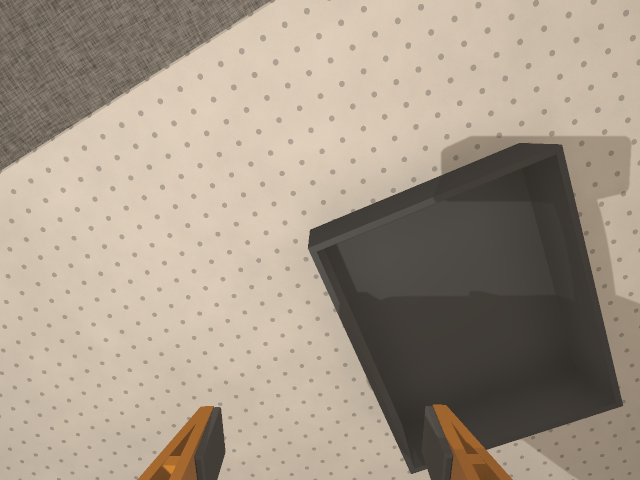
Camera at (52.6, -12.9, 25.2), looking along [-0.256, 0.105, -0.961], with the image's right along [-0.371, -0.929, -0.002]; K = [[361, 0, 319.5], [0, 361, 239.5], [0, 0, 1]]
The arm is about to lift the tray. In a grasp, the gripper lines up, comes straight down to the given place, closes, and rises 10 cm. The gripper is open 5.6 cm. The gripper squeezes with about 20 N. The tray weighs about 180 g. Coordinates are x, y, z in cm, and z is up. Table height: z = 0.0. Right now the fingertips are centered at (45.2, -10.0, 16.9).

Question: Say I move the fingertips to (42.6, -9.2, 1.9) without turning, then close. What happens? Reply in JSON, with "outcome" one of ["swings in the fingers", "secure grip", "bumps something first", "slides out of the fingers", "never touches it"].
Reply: {"outcome": "secure grip"}
